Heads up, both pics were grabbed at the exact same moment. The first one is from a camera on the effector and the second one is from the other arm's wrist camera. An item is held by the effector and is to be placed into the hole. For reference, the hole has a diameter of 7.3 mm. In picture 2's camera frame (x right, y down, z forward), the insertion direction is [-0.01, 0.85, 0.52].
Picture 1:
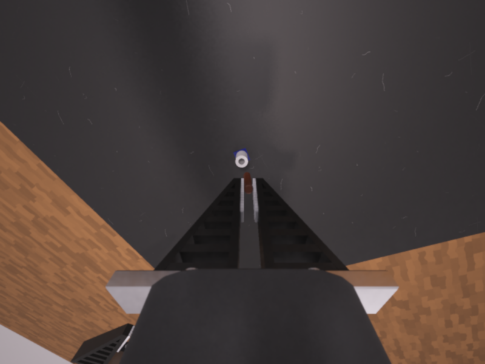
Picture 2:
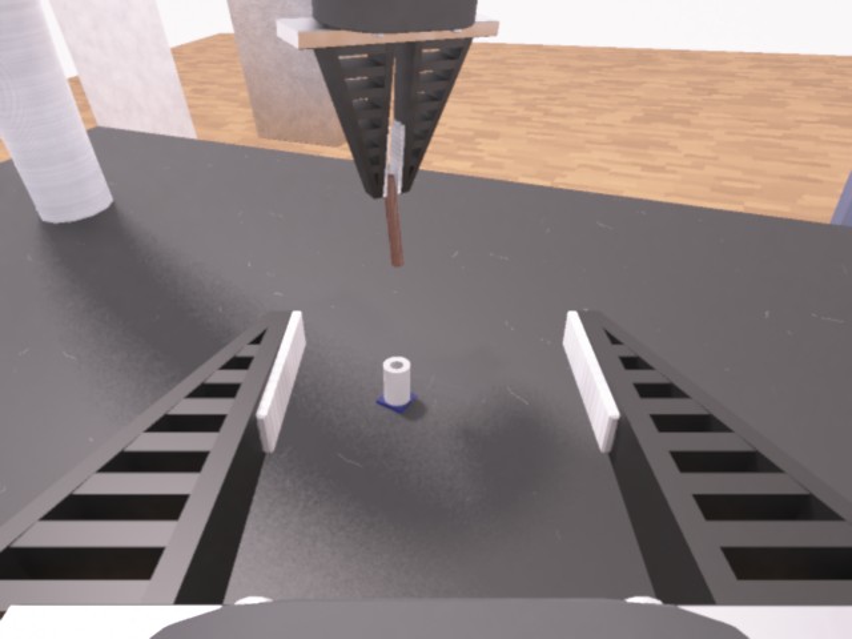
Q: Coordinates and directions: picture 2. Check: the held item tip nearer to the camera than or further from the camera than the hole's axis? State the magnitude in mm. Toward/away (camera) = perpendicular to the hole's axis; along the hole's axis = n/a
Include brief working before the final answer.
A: Picture 2: tip at (397, 265), hole at (396, 364)
Picture 1: tip at (246, 175), hole at (241, 161)
Let g be the gap along the axis, d the offset away from picture 2's camera, and s the offset to the right in picture 2
s ≈ 1.6 mm
In picture 2 it looks 47.1 mm out along the axis: 0.82 g + 0.58 d = 47.1
In picture 1 it looks 11.3 mm out along the axis: 0.31 g - 0.83 d + 0.47 s = 11.3
Solving: g = 52.5 mm, d = 6.9 mm
Answer: Further, 6.9 mm

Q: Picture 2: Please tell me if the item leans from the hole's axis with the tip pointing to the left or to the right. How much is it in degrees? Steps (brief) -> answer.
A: Tip at (397, 265)
30 mm back along its center line: (391, 202)
If it were straight, that would be at (396, 204)
The difference has a component of 5.8 px to the left
At about 2.21 px/mm, that's 5.8 / 2.21 = 2.6 mm
Its back end leans asin(2.6 / 30) = 5° that way, so its tip points to the right
Answer: Right, 5°

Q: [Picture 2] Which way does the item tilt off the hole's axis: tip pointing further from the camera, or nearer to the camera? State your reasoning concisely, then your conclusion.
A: Tip at (397, 265)
30 mm back along its center line: (391, 202)
If it were straight, that would be at (396, 204)
The difference has a component of 3.5 px further from the camera
At about 0.75 px/mm, that's 3.5 / 0.75 = 4.7 mm
Its back end leans asin(4.7 / 30) = 9° that way, so its tip points nearer to the camera
Answer: Nearer
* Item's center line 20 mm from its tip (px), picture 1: (247, 180)
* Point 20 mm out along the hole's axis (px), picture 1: (241, 167)
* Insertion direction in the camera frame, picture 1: [-0.01, -0.42, 0.91]
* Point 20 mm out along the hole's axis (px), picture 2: (395, 331)
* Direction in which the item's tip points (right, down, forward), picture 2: [0.09, 0.92, 0.39]
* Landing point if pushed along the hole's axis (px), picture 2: (399, 357)
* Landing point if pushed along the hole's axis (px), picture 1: (246, 157)

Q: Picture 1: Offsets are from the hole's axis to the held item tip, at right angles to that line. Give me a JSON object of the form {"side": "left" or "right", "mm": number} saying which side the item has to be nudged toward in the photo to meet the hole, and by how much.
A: {"side": "left", "mm": 5.0}
